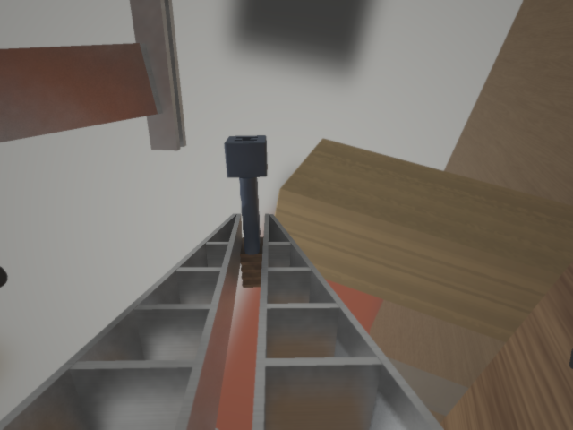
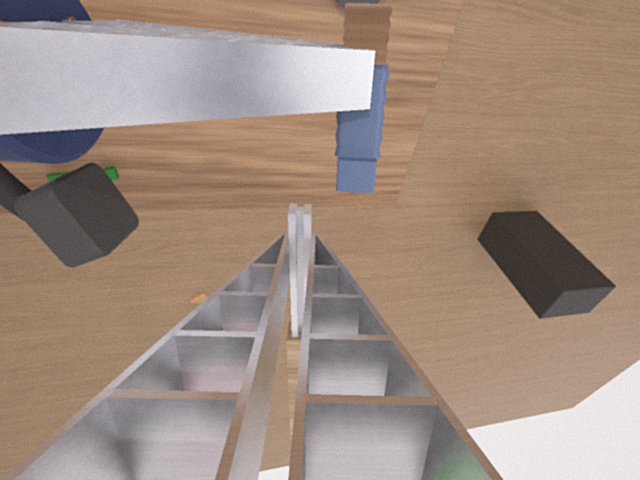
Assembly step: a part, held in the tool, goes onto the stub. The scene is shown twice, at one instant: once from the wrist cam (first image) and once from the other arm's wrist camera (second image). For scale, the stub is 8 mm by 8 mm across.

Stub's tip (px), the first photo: [169, 147]
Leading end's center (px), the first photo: [246, 138]
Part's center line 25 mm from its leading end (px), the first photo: [250, 201]
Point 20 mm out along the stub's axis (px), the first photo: [176, 206]
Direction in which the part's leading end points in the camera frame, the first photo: [-0.01, -0.92, -0.40]
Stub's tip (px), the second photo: [300, 208]
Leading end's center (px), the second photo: [355, 185]
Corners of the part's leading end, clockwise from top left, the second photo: [338, 178], [373, 180], [373, 193], [335, 191]
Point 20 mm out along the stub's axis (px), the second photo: [299, 154]
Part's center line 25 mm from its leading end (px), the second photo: [359, 122]
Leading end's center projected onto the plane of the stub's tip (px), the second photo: [355, 186]
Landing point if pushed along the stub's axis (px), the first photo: [246, 137]
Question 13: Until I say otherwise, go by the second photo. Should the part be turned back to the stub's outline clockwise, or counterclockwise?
counterclockwise
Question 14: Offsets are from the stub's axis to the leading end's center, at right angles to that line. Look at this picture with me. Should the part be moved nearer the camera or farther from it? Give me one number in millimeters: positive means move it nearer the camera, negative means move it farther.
+21 mm
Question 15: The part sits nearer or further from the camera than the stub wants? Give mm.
Further, 21 mm.
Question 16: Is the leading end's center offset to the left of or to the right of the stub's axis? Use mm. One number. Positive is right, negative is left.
21
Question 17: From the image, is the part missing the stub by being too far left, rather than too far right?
No
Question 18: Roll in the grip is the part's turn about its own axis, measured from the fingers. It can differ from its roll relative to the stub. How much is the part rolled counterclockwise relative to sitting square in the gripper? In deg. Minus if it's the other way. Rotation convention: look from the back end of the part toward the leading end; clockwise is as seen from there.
0
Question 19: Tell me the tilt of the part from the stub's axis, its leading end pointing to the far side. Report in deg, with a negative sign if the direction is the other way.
-2
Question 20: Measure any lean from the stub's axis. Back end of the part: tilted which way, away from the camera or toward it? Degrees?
Away from the camera, 2°
